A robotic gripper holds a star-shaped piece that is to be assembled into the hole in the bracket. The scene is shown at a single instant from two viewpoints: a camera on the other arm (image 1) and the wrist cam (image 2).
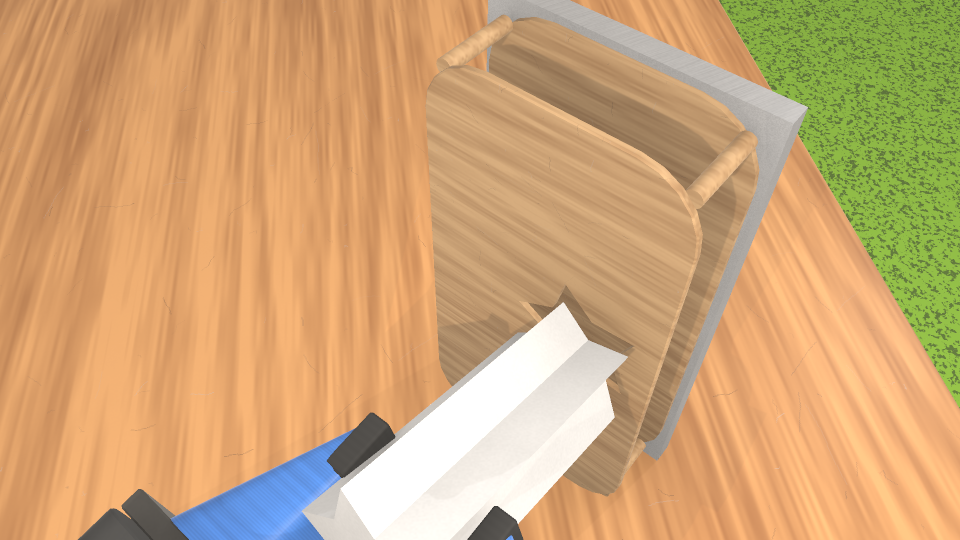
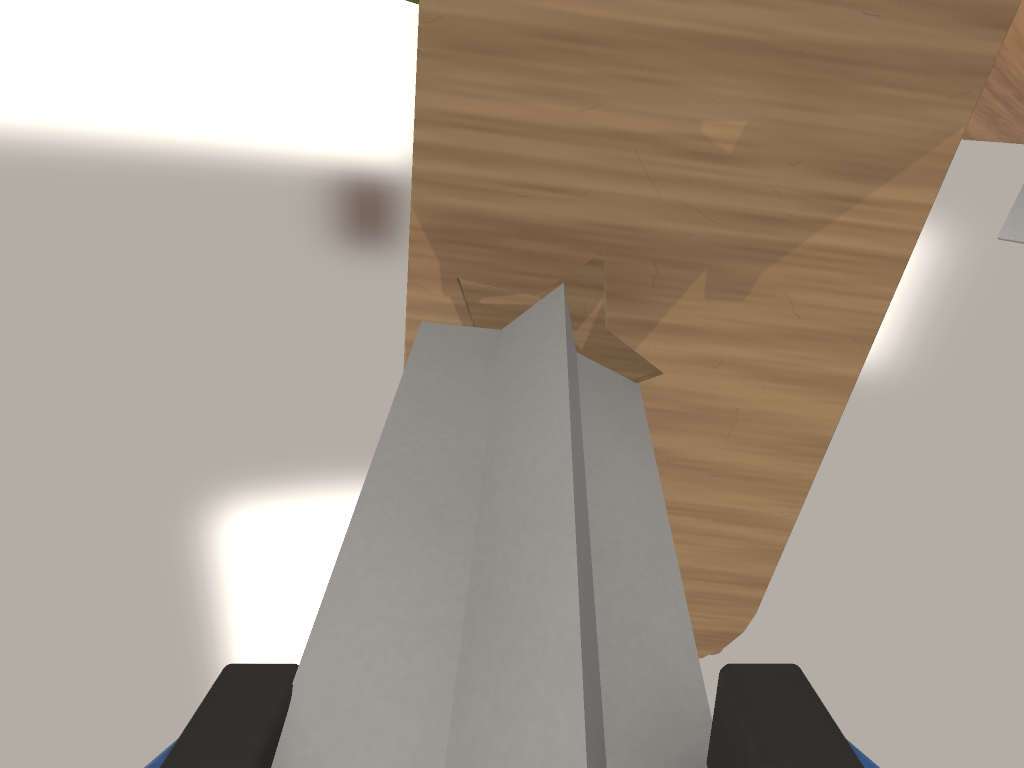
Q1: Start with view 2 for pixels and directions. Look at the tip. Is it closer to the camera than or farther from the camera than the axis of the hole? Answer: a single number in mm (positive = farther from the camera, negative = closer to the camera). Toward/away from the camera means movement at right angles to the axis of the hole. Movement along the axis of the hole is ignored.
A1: 0.6

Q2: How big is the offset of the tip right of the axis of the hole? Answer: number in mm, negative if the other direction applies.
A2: -4.5

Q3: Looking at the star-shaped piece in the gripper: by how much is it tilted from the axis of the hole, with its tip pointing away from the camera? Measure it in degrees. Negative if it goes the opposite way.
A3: -13

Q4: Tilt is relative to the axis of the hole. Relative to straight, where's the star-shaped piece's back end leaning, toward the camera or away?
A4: It's leaning away from the camera.

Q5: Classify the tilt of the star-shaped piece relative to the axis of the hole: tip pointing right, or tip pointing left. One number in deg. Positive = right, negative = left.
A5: 3

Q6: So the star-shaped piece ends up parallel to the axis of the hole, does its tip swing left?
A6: yes

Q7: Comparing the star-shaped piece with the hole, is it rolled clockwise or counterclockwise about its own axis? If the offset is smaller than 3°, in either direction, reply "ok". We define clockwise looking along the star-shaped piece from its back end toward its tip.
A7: counterclockwise

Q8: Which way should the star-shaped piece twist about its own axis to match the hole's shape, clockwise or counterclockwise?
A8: clockwise
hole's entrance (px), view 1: (576, 338)
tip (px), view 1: (573, 362)
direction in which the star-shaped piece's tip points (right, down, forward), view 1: [0.61, -0.43, 0.67]
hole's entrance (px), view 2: (546, 359)
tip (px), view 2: (522, 381)
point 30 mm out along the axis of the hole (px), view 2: (556, 444)
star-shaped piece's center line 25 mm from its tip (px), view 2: (514, 498)
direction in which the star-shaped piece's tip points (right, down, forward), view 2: [0.05, -0.62, 0.79]
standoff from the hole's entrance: 8.2 mm
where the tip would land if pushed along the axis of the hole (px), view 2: (522, 363)
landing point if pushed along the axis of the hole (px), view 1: (589, 343)
